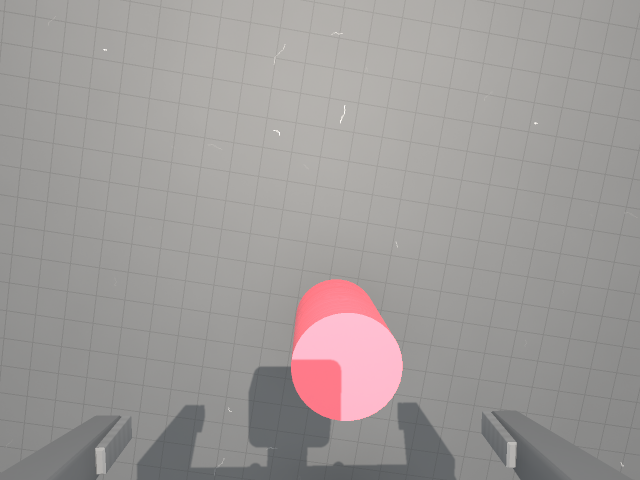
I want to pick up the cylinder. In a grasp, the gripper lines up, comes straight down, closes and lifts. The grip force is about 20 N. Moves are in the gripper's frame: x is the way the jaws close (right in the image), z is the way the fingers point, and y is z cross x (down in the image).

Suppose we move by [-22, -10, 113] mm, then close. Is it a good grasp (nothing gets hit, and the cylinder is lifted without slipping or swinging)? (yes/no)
no
